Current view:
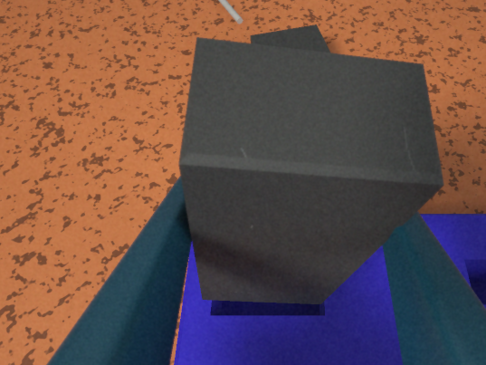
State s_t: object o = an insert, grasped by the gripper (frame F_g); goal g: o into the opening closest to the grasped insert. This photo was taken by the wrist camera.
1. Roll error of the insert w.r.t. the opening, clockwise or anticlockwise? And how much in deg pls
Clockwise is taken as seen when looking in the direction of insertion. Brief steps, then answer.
Across its leading end, its midline runs from (209, 265) to (315, 270)
Matched to the opening, that would run from (209, 265) to (315, 270)
So it's rolled about 0°
So: 0°
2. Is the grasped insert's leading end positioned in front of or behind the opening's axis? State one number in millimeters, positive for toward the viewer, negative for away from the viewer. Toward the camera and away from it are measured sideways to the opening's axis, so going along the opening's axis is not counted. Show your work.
Leading end at (263, 267), opening at (268, 281)
Gap along the axis ≈ 11.9 mm
Pushed straight in, it lands at (265, 280)
Its miss has a component of 0.9 px away from the viewer
Scale that way ≈ 2.58 px/mm
Offset = 0.9 / 2.58 = 0.3 mm
So: -0.3
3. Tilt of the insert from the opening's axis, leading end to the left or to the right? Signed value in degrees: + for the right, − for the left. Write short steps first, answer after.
Leading end at (263, 267)
50 mm back along its center line: (282, 208)
If it were straight, that would be at (254, 184)
The difference has a component of 25.5 px to the right
At about 4.15 px/mm, that's 25.5 / 4.15 = 6.1 mm
Its tail end leans asin(6.1 / 50) = 7° that way, so its leading end points to the left
So: -7
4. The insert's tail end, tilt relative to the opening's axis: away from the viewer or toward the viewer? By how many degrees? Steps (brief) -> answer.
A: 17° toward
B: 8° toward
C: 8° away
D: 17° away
Leading end at (263, 267)
50 mm back along its center line: (282, 208)
If it were straight, that would be at (254, 184)
The difference has a component of 24.7 px toward the viewer
At about 3.47 px/mm, that's 24.7 / 3.47 = 7.1 mm
Its tail end leans asin(7.1 / 50) = 8° that way, so its leading end points away from the viewer
So: B
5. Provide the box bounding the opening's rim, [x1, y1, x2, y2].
[210, 250, 325, 315]
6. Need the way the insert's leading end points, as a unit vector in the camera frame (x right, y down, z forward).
[-0.15, 0.43, 0.89]
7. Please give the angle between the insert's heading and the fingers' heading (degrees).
66°
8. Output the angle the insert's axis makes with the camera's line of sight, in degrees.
17°
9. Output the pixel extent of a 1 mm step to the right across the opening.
2.7
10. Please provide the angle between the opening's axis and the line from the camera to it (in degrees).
22°
